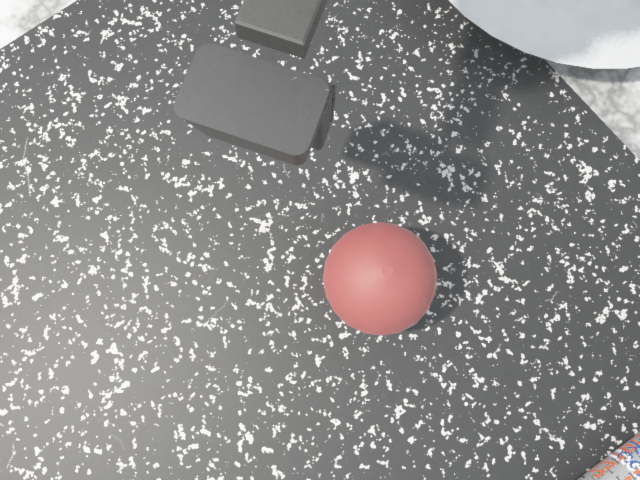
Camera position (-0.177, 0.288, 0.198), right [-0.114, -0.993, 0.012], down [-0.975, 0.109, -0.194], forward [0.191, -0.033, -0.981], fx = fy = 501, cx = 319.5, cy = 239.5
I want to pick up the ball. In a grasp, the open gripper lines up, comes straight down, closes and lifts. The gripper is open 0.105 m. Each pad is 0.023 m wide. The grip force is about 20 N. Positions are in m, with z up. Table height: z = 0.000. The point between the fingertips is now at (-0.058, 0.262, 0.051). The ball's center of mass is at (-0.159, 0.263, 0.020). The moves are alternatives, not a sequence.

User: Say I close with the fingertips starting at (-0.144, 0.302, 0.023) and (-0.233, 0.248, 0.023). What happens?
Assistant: A finger catches its edge, and pushes it aside.

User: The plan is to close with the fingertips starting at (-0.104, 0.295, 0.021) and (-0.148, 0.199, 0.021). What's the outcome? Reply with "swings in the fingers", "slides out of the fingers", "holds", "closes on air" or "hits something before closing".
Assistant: closes on air

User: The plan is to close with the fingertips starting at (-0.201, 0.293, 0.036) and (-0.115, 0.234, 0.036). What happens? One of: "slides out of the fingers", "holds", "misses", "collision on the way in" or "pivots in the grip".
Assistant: slides out of the fingers
